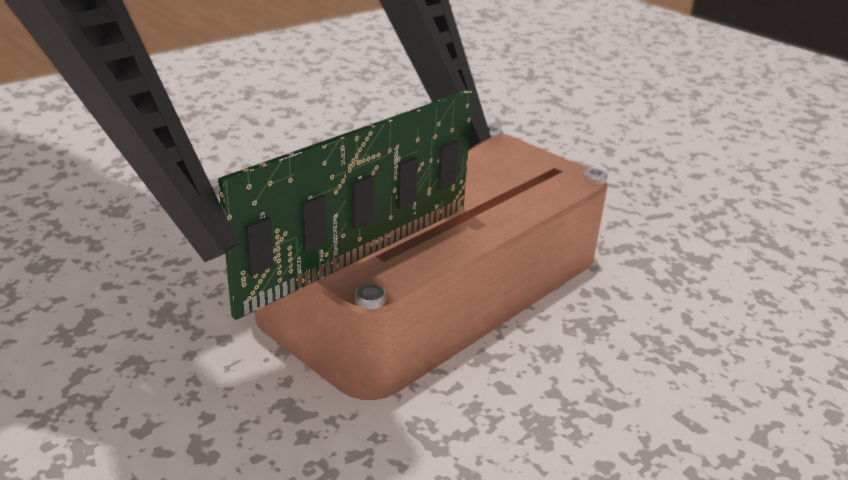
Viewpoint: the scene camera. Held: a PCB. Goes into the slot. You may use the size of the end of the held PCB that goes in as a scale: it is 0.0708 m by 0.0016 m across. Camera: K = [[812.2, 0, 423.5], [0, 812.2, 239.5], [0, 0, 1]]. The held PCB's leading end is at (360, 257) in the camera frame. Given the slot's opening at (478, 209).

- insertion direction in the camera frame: [-0.05, 0.85, 0.53]
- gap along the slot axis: 2 mm
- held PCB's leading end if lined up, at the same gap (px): (479, 203)
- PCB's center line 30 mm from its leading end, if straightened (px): (361, 141)
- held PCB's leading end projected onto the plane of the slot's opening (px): (360, 264)

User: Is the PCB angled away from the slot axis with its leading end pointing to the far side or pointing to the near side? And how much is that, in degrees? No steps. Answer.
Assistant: 0.0°

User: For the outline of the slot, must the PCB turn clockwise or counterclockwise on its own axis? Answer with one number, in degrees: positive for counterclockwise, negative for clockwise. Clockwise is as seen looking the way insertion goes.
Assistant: 0.2

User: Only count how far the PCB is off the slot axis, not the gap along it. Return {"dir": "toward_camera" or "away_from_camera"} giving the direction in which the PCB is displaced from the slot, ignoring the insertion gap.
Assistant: {"dir": "toward_camera"}
